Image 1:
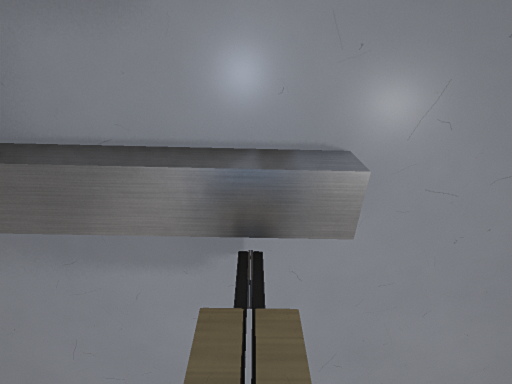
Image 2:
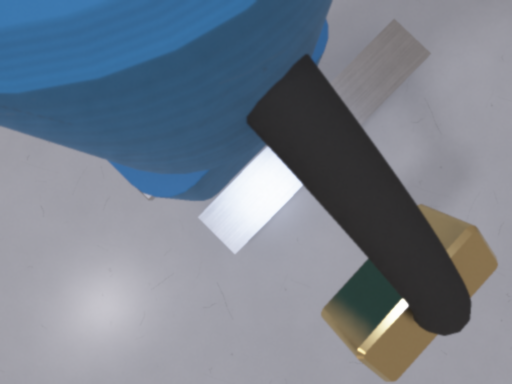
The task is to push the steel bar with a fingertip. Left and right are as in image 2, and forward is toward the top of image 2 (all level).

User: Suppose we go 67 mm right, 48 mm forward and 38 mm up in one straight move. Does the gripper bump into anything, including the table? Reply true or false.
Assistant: false
